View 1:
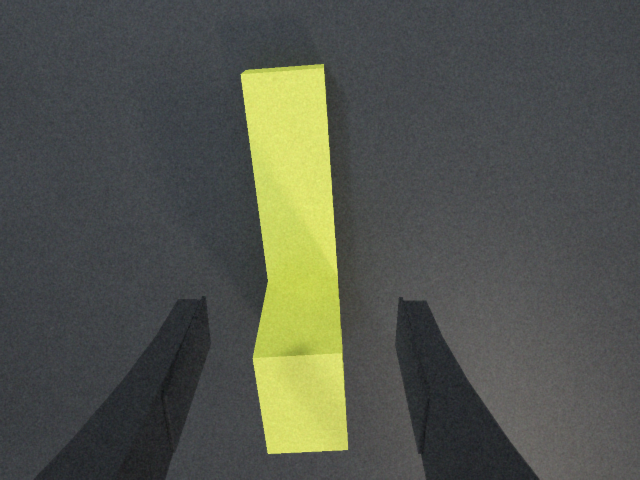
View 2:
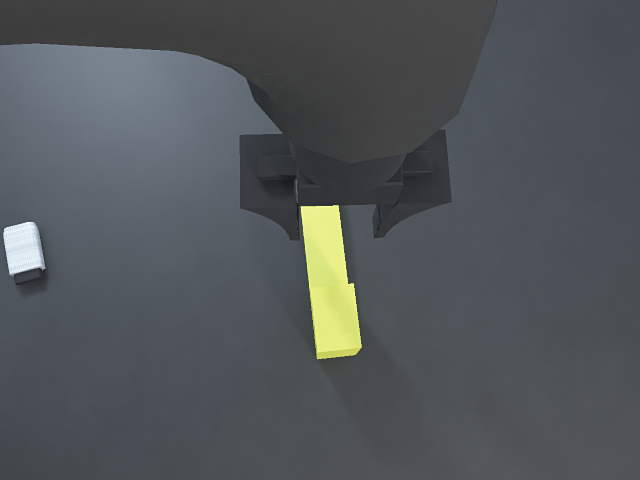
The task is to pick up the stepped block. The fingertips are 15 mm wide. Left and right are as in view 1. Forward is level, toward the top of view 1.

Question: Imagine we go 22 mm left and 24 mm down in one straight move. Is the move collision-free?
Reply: Yes.
